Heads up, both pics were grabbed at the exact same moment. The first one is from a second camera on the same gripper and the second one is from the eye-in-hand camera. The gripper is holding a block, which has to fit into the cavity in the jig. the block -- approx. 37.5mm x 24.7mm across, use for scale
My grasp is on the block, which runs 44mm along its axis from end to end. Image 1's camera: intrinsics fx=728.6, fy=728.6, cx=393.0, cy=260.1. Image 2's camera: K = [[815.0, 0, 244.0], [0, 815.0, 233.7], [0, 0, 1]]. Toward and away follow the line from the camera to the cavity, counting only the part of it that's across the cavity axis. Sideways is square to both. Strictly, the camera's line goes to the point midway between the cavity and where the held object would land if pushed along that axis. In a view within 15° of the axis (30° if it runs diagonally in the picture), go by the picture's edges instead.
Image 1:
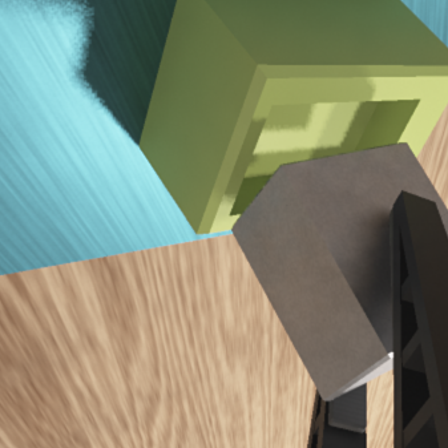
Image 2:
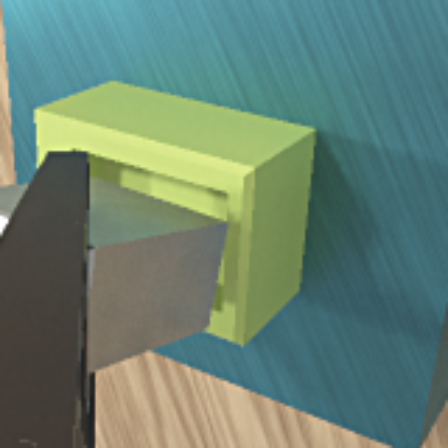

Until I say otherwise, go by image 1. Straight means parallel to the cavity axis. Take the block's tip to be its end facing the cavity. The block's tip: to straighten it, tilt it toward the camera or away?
Away, by 13°.

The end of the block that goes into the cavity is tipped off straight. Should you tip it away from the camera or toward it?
away

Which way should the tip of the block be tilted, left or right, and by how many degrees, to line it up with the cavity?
Left, 8 degrees

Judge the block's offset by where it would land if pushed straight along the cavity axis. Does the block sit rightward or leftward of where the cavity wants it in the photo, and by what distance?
Leftward, 5.3 mm

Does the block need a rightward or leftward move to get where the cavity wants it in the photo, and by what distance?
Rightward, 5.3 mm

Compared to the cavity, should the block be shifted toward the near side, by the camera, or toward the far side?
Toward the far side, 5.7 mm.
